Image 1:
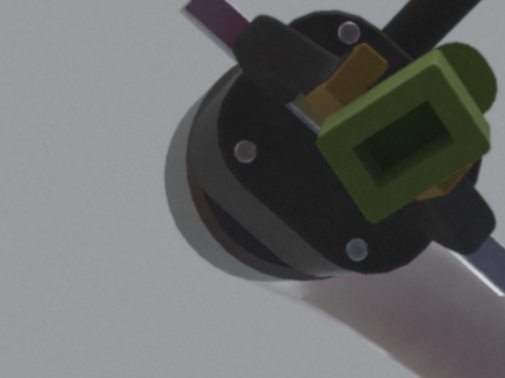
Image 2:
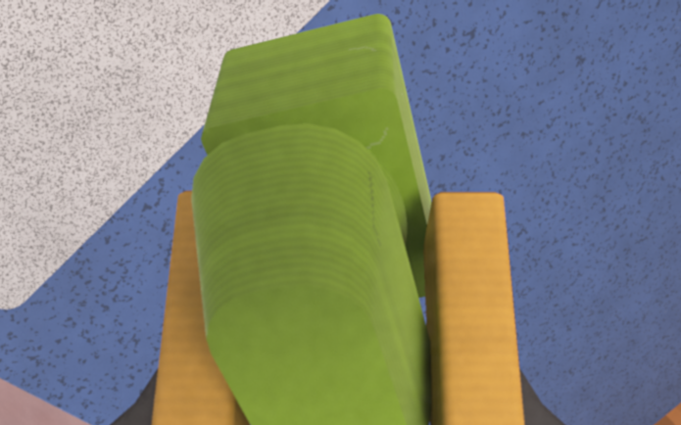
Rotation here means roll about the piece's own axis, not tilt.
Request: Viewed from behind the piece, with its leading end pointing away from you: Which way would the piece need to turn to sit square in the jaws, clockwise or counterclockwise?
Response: clockwise
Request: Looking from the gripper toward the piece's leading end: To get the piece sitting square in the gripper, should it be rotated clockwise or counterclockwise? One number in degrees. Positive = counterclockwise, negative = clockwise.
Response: -15
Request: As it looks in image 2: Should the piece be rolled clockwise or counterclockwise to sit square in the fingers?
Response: clockwise
